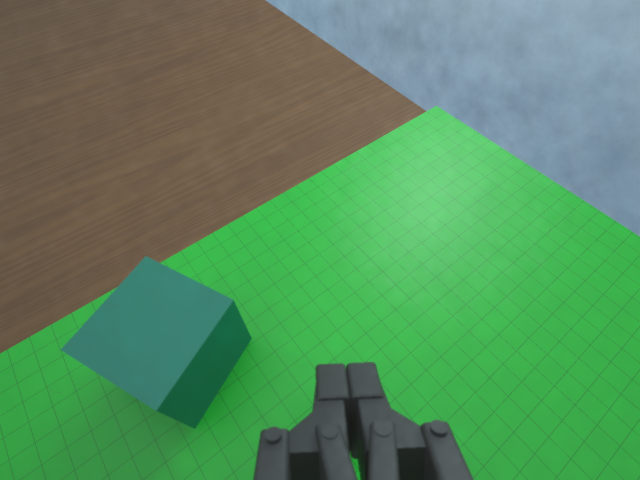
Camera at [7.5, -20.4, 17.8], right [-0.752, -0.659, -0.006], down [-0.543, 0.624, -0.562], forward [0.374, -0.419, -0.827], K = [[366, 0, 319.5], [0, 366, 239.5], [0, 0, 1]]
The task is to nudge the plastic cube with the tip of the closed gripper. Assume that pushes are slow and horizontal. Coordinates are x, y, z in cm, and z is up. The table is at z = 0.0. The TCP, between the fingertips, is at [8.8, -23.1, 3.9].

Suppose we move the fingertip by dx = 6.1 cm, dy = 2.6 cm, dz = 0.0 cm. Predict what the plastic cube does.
It slides along with almost no turn.

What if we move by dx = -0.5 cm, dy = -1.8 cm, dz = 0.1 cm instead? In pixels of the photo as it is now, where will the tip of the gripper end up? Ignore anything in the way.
[385, 363]

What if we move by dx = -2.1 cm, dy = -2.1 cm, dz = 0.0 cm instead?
[427, 385]

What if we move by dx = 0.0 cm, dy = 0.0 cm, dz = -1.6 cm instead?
[343, 401]

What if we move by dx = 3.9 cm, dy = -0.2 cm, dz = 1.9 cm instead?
[267, 301]
